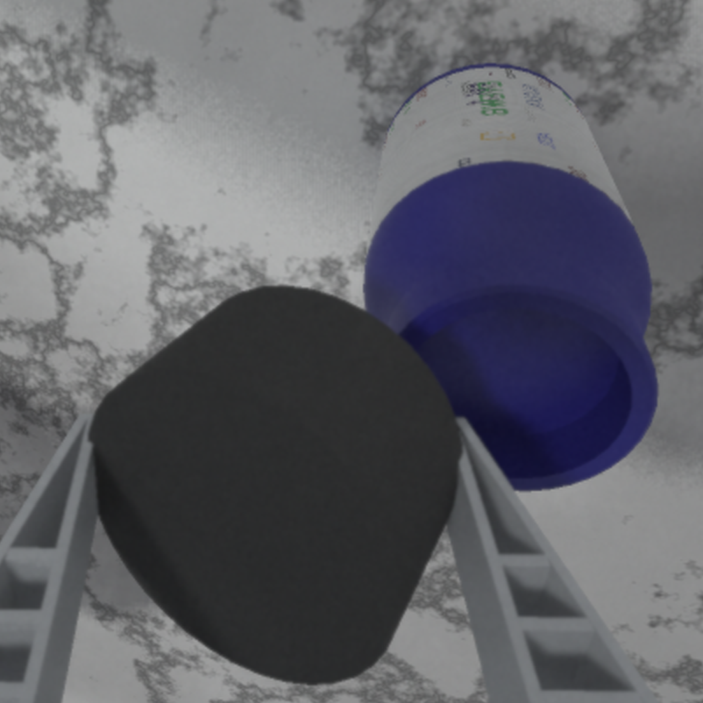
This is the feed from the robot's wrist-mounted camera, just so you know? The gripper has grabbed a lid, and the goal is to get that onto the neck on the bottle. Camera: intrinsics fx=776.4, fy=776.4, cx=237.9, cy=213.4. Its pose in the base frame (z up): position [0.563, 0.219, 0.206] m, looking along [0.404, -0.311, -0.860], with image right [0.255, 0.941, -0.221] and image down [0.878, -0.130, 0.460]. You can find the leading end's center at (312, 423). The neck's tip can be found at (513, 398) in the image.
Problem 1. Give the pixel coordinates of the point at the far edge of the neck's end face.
(503, 490)
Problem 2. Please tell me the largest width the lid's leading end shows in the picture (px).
314 px
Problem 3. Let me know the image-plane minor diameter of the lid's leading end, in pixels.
223 px
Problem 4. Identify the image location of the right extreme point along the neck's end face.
(651, 411)
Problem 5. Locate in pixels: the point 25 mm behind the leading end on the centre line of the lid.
(234, 520)
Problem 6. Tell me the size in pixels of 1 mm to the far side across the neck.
4.7
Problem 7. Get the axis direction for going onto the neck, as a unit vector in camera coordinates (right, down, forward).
[0.22, -0.46, 0.86]
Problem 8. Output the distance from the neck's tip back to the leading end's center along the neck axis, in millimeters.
9 mm
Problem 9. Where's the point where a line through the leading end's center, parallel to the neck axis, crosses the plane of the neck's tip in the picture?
(320, 387)
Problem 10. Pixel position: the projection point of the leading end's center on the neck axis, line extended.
(518, 438)
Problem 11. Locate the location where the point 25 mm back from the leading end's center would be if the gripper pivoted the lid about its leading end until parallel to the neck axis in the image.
(287, 548)
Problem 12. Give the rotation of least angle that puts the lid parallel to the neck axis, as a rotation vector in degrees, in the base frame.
[-16, 10, 0]
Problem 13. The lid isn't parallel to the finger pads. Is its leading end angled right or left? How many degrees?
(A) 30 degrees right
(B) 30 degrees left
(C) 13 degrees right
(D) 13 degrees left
A
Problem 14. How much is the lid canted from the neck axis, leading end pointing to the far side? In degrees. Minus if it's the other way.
7
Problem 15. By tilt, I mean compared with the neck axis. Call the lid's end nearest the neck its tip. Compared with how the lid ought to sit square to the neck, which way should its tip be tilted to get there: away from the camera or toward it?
Toward it
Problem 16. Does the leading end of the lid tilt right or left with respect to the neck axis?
right
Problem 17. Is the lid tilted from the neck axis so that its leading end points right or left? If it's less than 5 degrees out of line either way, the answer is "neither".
right
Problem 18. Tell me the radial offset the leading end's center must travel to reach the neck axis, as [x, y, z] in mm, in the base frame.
[4.9, 31.9, 0.0]
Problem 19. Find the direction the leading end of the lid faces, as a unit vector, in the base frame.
[0.16, 0.28, -0.95]
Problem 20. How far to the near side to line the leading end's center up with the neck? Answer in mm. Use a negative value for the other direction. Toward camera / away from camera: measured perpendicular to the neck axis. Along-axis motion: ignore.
1
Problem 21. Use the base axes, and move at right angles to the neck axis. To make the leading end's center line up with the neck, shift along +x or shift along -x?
+x
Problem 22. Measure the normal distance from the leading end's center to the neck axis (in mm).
32 mm
